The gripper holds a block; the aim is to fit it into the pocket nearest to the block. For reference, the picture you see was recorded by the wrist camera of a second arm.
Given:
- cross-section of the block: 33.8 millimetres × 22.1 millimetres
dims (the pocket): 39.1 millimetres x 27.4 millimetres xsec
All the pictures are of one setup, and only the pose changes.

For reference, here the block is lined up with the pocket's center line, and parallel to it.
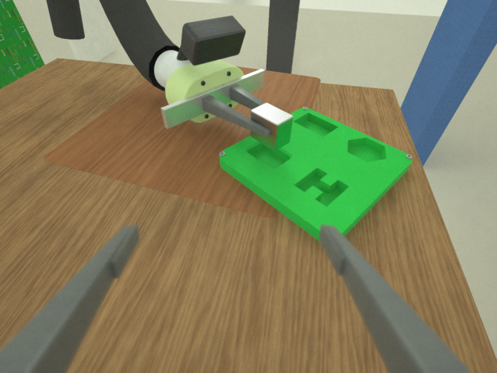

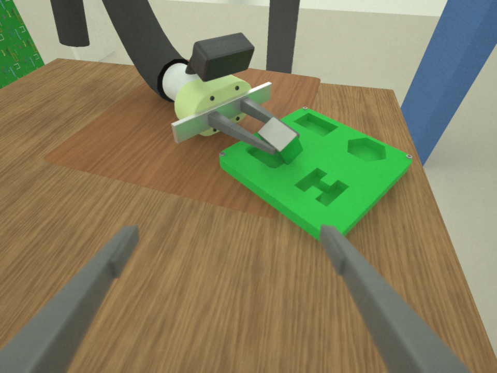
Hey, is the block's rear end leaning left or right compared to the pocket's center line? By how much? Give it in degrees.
left, 20°
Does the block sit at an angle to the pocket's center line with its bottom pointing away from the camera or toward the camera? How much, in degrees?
away, 24°
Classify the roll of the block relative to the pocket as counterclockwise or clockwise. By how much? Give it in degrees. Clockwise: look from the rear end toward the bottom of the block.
clockwise, 8°
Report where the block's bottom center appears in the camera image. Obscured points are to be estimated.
(284, 148)
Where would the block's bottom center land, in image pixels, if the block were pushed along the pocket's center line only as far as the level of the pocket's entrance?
(283, 153)

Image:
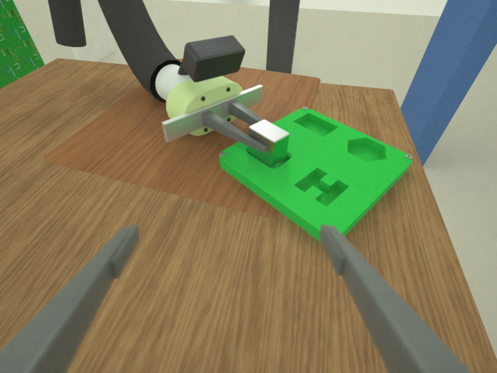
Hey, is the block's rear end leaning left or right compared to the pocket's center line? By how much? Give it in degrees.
right, 1°
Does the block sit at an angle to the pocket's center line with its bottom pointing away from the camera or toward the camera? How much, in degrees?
toward, 1°
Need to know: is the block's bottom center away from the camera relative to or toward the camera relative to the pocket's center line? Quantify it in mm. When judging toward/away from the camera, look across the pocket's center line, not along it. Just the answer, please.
toward, 3.6 mm
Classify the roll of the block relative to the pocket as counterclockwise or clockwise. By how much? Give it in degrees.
0°
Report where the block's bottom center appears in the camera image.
(266, 154)
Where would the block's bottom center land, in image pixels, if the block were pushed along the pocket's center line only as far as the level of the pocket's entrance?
(266, 155)

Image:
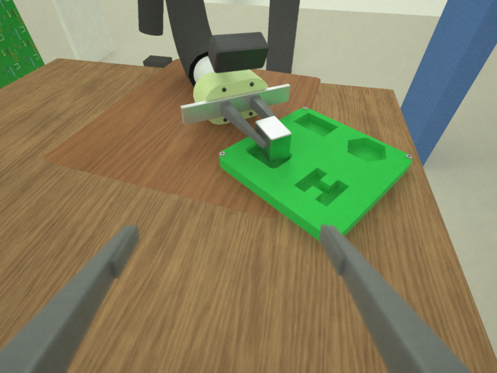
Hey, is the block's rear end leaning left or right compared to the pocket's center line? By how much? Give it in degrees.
left, 1°
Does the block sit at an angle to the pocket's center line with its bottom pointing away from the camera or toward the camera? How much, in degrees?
away, 2°
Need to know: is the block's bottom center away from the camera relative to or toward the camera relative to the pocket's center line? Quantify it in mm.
away, 3.1 mm
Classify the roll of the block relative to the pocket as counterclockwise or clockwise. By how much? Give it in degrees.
clockwise, 19°
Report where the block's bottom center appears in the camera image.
(271, 150)
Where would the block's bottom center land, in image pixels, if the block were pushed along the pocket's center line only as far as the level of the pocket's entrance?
(271, 151)

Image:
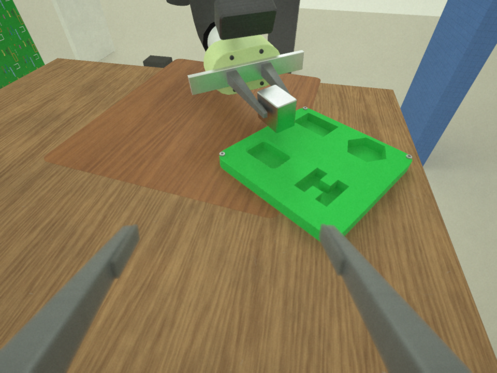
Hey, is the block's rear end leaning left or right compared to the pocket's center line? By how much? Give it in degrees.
left, 3°
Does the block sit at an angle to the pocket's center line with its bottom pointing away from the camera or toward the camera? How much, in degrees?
away, 4°
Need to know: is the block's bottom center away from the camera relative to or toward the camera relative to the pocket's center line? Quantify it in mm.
away, 17.8 mm
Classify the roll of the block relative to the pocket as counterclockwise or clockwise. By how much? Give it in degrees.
clockwise, 12°
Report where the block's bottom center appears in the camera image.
(275, 121)
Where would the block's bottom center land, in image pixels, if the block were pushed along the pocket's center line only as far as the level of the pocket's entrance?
(273, 143)

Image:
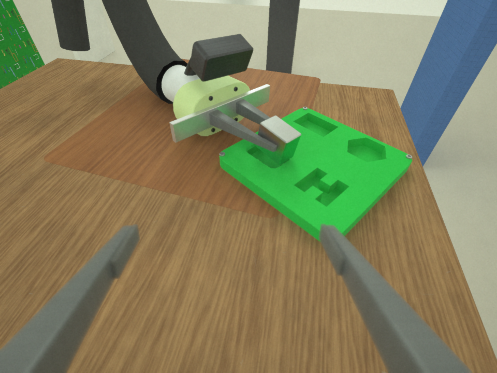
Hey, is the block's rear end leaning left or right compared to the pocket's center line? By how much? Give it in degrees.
right, 8°
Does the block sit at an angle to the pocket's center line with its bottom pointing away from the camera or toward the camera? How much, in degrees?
away, 4°
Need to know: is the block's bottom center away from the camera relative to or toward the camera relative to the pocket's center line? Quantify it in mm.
toward, 3.7 mm
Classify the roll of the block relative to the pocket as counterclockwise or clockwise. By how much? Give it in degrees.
0°
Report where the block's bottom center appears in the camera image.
(274, 151)
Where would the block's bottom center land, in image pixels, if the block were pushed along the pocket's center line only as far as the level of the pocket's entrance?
(273, 155)
